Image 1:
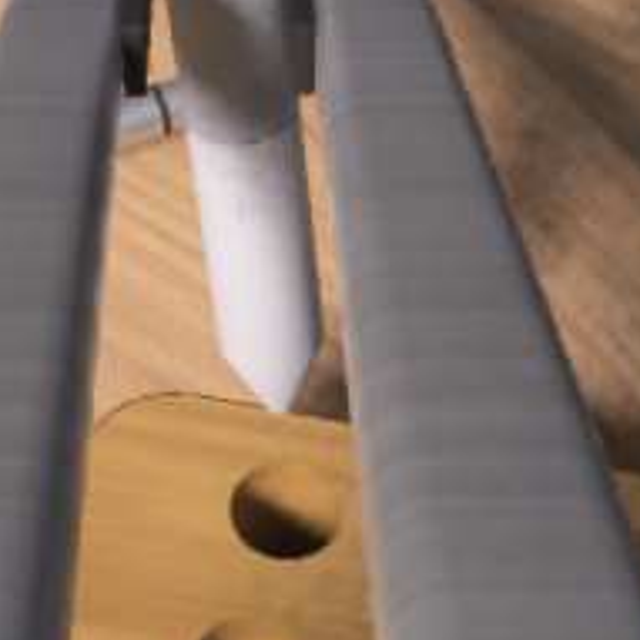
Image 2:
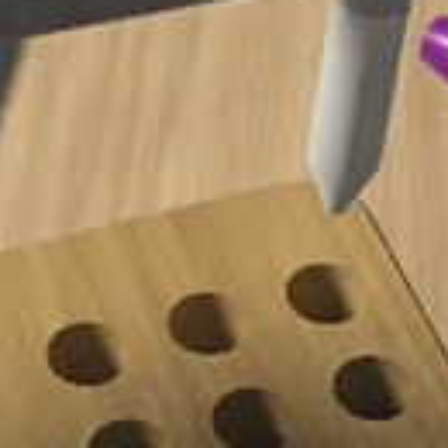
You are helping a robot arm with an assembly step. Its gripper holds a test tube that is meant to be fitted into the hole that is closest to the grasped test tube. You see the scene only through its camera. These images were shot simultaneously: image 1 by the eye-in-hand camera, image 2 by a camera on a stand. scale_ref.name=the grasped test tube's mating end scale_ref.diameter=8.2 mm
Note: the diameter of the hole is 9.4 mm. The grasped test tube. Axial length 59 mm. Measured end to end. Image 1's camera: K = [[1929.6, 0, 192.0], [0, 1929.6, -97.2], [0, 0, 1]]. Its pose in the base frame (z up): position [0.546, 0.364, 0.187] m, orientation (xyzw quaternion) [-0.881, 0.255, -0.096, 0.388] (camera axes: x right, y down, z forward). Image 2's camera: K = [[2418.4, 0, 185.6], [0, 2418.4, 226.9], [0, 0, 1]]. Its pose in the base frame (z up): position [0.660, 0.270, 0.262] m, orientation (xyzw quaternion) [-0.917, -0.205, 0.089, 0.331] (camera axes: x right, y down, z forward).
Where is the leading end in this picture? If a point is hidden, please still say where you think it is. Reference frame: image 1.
[280, 404]
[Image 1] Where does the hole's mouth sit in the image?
[286, 509]
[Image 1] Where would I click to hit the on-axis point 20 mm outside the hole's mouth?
[290, 357]
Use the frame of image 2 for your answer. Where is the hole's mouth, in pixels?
[325, 293]
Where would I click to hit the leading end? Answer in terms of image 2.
[334, 210]
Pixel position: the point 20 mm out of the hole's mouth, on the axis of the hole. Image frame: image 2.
[340, 177]
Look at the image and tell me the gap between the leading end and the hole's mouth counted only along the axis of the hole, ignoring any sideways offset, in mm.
13.7
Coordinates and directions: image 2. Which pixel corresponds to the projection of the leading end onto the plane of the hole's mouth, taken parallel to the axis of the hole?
[324, 288]
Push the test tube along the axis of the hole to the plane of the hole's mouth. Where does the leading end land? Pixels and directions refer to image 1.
[277, 506]
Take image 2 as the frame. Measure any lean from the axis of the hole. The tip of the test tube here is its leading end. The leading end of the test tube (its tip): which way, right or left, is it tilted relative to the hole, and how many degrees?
Left, 2.0°
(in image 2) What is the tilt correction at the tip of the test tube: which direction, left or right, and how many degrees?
Right, 2.0°
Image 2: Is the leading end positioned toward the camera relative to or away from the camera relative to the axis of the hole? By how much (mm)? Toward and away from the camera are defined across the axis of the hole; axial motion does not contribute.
0.7 mm away
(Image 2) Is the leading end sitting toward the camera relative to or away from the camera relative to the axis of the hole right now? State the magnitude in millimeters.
0.7 mm away
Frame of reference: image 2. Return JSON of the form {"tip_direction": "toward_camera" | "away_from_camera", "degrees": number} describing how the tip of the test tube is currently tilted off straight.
{"tip_direction": "toward_camera", "degrees": 9.6}
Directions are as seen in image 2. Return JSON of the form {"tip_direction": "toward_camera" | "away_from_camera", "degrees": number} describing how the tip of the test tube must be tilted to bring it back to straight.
{"tip_direction": "away_from_camera", "degrees": 9.6}
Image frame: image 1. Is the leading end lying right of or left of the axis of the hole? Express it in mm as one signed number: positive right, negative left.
-0.7
